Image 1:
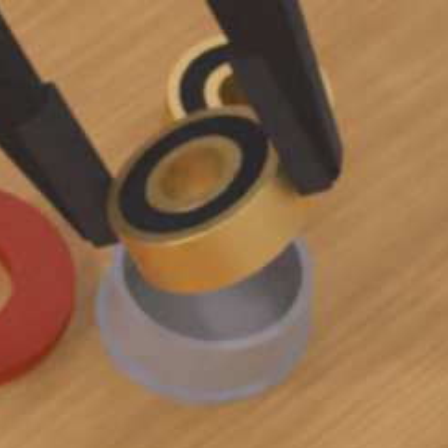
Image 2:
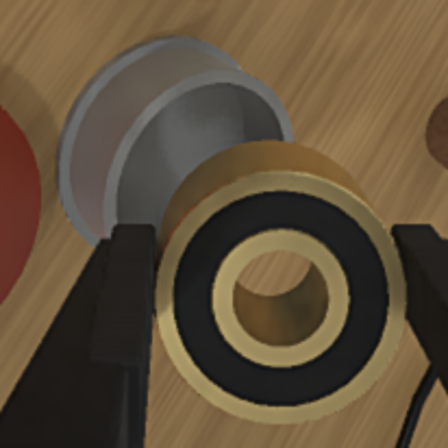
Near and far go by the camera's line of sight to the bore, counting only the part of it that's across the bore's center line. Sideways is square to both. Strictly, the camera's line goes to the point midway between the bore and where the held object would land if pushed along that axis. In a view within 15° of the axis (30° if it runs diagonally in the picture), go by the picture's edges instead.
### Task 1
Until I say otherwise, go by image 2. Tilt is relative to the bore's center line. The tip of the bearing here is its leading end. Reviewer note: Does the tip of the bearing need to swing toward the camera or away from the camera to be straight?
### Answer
The tip needs to swing 28° toward the camera.
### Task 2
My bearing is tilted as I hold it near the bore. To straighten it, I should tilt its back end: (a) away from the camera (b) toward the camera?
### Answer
a
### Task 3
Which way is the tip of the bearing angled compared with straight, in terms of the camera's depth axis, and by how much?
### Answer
Away from the camera, 28°
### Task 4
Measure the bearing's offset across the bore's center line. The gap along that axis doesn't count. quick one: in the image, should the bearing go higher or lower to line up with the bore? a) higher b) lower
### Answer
a
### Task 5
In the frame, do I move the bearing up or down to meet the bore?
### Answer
up
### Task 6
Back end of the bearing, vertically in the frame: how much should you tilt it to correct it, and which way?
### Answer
16°, up
